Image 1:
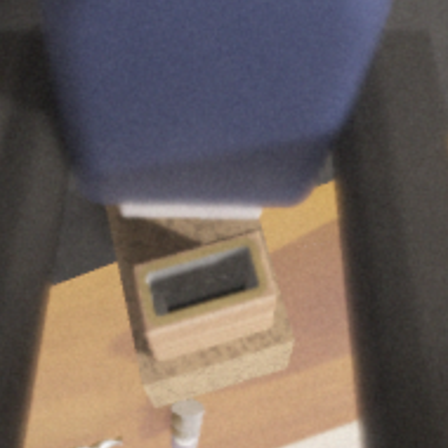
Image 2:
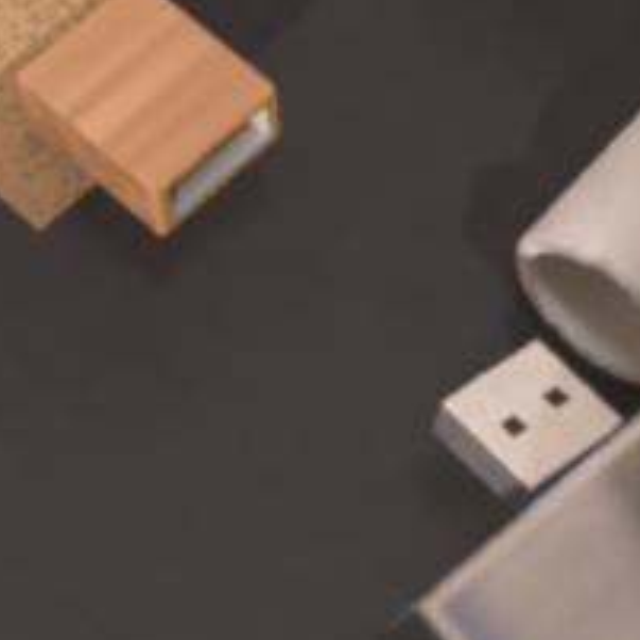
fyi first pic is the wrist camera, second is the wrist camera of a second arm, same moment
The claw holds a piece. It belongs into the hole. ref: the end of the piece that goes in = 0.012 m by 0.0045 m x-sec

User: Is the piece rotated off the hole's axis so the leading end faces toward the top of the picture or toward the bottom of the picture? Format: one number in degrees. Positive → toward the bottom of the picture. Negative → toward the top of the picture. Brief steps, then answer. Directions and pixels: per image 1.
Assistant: Leading end at (191, 192)
30 mm back along its center line: (207, 39)
If it were straight, that would be at (172, 46)
The difference has a component of 8.3 px toward the top of the picture
At about 14.48 px/mm, that's 8.3 / 14.48 = 0.6 mm
Its rear end leans asin(0.6 / 30) = 1° that way, so its leading end points toward the bottom of the picture
=> 1

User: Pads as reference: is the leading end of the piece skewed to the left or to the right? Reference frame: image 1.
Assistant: left

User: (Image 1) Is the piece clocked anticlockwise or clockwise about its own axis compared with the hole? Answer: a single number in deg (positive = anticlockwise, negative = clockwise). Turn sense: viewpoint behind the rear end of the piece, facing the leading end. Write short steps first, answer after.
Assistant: Across its leading end, its midline runs from (123, 191) to (258, 194)
Matched to the hole, that would run from (124, 209) to (255, 176)
So it's rolled about 16° clockwise
=> -16
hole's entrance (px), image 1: (203, 280)
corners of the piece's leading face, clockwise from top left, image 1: (124, 166), (258, 169), (259, 219), (121, 216)
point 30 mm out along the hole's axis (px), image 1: (193, 204)
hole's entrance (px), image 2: (219, 162)
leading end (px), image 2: (484, 383)
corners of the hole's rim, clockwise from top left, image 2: (167, 190), (265, 105), (269, 135), (172, 219)
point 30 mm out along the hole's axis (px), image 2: (457, 361)
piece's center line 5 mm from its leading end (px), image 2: (523, 421)
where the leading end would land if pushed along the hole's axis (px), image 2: (220, 163)
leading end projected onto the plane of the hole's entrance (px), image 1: (202, 279)

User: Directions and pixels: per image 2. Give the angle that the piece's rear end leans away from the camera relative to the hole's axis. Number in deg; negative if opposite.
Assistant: -2
